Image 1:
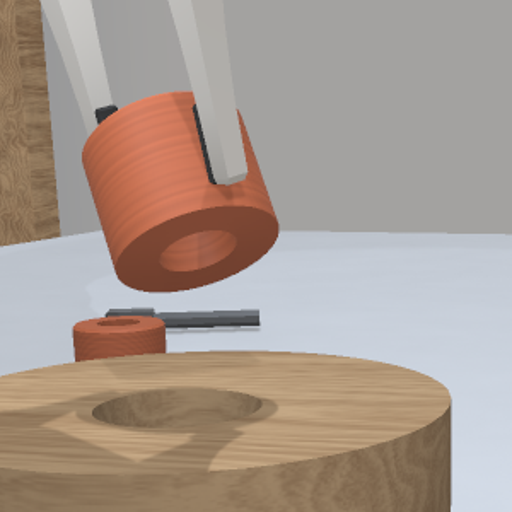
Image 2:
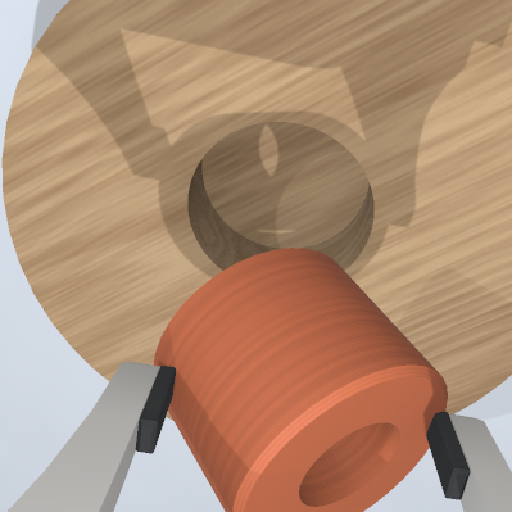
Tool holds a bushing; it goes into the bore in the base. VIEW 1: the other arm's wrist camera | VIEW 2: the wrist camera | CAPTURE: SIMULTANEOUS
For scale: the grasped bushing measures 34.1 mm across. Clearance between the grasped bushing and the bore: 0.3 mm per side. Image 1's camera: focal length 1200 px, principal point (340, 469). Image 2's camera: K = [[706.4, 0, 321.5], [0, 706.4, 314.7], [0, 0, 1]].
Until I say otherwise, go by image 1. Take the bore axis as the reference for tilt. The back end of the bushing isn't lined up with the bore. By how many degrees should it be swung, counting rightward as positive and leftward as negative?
+13°
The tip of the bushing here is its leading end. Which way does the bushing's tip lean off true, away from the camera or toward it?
Toward
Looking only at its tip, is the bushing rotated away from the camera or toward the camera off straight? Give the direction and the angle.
Toward the camera, 32°
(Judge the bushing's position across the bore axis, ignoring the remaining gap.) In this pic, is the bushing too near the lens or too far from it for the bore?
Too far
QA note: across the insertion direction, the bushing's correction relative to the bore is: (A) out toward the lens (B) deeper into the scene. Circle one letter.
A
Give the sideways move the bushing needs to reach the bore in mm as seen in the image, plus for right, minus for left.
-6 mm
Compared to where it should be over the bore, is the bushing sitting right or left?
right
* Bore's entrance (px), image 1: (177, 407)
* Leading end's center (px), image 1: (198, 251)
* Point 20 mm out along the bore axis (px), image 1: (171, 309)
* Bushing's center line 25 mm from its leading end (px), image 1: (163, 144)
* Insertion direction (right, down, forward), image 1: [0.02, 0.96, 0.28]
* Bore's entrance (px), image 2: (281, 212)
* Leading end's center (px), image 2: (257, 338)
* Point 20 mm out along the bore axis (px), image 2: (273, 267)
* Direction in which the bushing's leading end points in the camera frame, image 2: [-0.52, -0.62, 0.58]
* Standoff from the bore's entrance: 31 mm
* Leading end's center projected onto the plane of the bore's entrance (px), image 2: (271, 242)
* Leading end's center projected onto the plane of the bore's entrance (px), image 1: (206, 402)
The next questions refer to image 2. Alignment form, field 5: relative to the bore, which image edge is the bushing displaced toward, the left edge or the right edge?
Left edge
